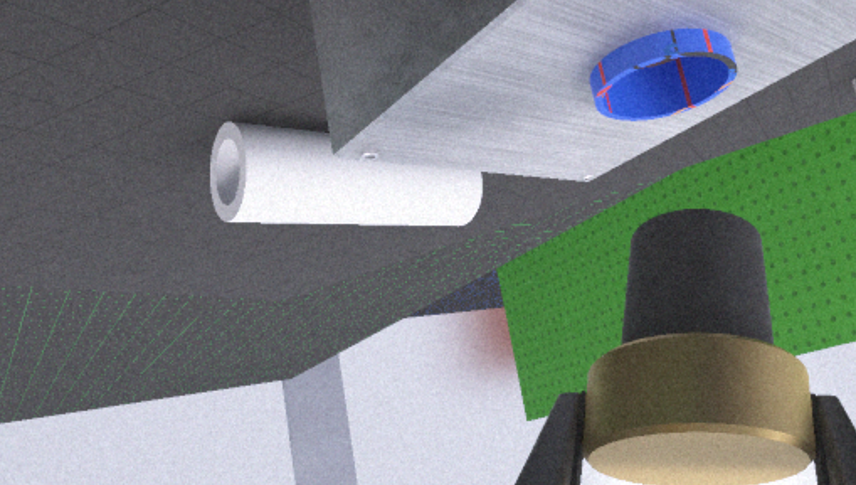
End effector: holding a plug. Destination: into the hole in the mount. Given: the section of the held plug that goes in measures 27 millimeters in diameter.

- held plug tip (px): (695, 245)
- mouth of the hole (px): (666, 89)
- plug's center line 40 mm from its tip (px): (698, 454)
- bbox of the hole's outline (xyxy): [603, 56, 729, 117]
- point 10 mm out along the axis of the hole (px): (677, 132)
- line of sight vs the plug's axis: 59 deg
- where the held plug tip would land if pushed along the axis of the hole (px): (653, 79)
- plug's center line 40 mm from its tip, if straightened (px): (749, 454)

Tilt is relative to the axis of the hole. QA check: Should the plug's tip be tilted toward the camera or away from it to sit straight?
The tip should be tilted 22° toward the camera.

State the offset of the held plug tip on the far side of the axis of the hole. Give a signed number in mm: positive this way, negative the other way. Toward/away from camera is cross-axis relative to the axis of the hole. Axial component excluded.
-6.6

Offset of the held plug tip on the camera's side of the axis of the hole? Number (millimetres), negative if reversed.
6.6

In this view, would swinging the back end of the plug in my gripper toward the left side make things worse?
Yes

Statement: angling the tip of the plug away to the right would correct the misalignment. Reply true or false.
false
